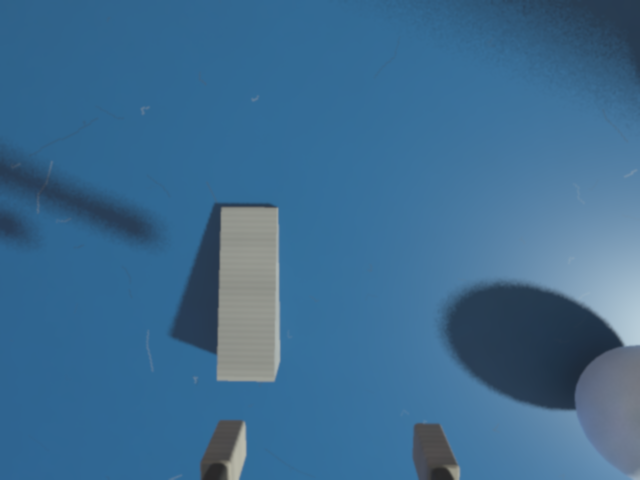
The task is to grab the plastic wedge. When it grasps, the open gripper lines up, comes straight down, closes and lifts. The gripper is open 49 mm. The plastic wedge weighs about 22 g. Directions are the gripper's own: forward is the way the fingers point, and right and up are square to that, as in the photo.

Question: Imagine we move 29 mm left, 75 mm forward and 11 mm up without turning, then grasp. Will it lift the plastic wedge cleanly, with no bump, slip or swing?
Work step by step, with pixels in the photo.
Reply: Open fingertips: (217, 312) and (319, 313)
Their height above the table: 6 mm
Way in: clear.
The fingers overlap it by 10 mm from their tips.
Width at the pads: 25 mm
Once gripped, the pads press on it head-on.
Weight: about 22 g
Center of mass: (250, 309), 2 mm horizontally from the middle of where it's gripped
The pads can hold that.
Answer: Yes.

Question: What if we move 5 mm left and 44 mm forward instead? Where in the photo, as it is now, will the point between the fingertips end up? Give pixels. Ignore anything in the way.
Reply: (317, 367)

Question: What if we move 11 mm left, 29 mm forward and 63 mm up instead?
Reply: (298, 214)

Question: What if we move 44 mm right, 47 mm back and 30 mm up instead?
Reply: (597, 468)

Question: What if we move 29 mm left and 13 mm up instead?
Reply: (229, 398)

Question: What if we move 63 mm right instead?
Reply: (545, 443)

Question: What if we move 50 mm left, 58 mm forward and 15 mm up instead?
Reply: (213, 317)

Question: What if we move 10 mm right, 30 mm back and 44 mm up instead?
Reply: (378, 343)

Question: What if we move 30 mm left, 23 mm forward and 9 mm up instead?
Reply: (244, 370)
